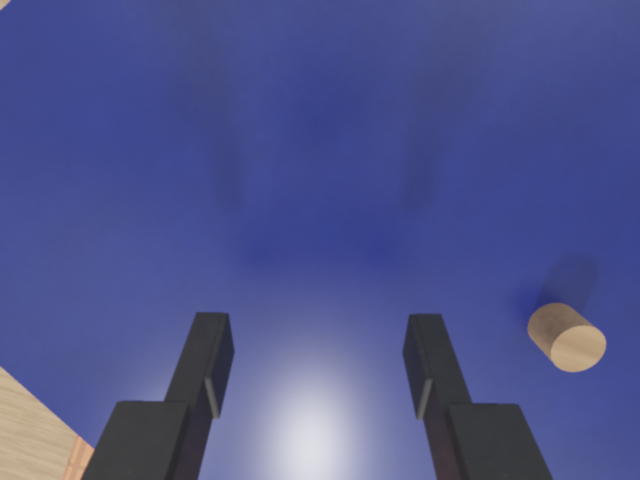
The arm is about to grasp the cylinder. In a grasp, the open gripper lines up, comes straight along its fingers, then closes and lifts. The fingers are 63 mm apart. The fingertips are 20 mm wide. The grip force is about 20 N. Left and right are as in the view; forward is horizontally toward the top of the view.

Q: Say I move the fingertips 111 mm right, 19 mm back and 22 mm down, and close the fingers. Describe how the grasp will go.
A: It's held firmly, and lifts cleanly.

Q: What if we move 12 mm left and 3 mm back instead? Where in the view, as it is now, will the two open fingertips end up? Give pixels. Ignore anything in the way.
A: (200, 339) and (371, 340)

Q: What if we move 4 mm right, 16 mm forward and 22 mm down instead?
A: (251, 267) and (407, 268)

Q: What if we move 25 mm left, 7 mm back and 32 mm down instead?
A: (192, 307) and (333, 308)

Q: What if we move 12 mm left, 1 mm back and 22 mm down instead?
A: (213, 304) and (364, 305)
